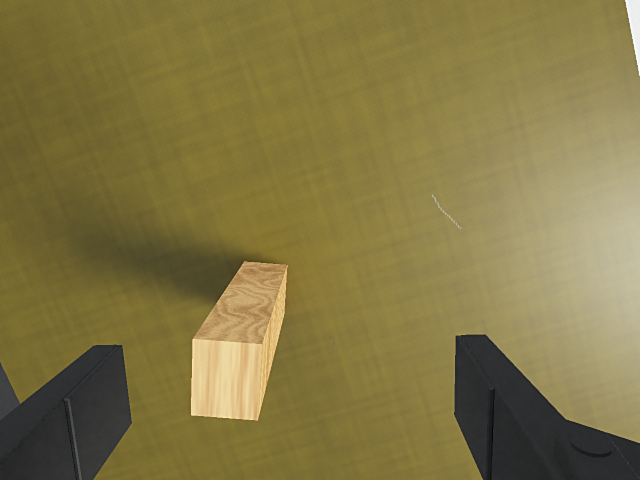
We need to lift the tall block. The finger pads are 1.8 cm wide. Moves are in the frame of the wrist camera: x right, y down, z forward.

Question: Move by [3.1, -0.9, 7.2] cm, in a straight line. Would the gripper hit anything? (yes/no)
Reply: yes

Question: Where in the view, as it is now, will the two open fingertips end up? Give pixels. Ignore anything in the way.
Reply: [290, 299] and [487, 293]

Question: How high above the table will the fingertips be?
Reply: 5.4 cm

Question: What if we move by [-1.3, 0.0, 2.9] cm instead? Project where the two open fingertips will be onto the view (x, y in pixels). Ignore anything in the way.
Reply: [121, 353] and [378, 346]

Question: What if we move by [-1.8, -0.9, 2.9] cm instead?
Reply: [100, 321] and [357, 313]

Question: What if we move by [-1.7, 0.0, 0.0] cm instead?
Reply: [47, 384] and [372, 375]
